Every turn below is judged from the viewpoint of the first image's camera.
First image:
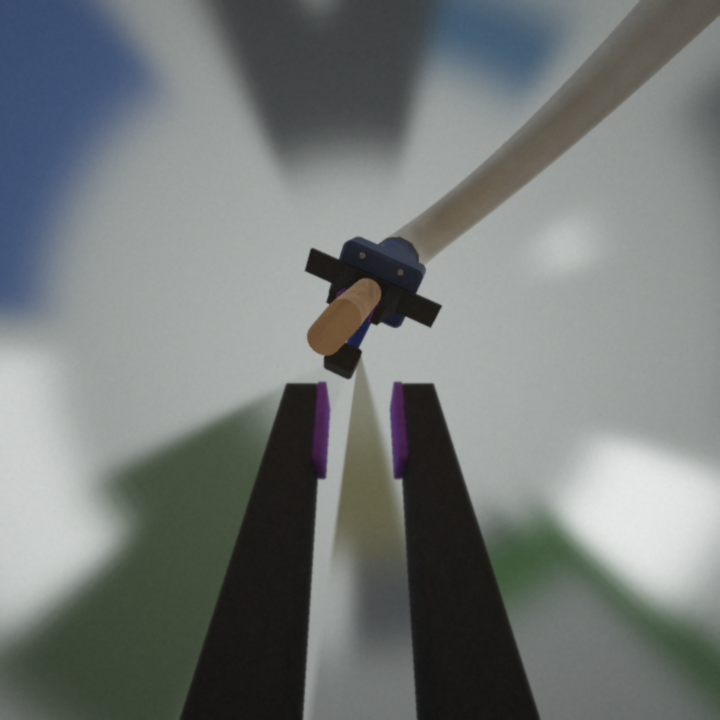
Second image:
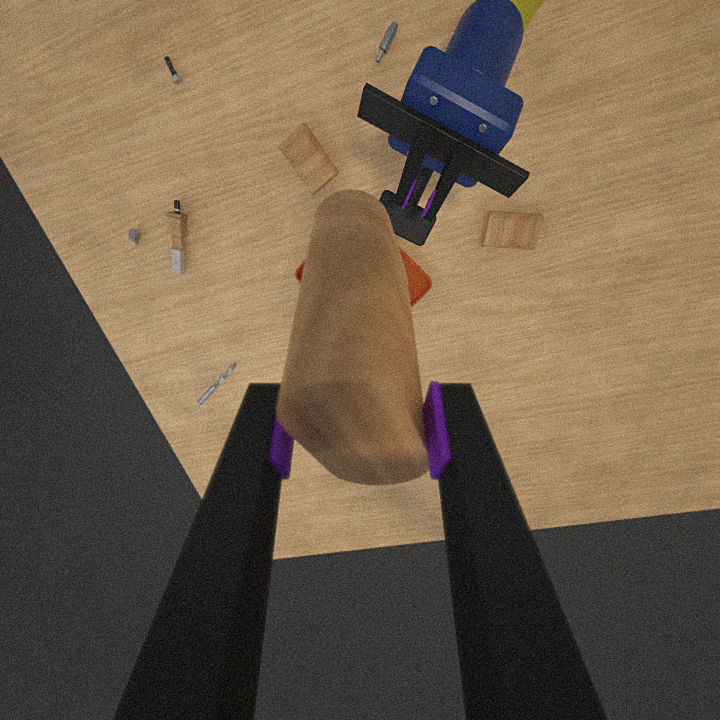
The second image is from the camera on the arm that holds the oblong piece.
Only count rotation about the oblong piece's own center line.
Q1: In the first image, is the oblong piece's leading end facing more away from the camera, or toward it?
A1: toward
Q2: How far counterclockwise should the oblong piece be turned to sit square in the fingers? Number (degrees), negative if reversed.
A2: 20
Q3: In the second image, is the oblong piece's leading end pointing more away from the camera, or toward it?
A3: away
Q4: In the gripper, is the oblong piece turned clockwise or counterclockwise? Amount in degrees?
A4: 20° clockwise
